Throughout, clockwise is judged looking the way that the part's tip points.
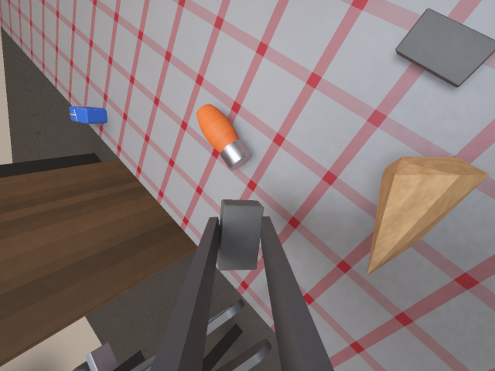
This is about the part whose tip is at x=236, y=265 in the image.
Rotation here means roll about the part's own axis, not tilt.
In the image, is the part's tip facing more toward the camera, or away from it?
away
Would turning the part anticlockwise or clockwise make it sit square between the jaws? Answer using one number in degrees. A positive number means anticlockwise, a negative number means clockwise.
-10.7
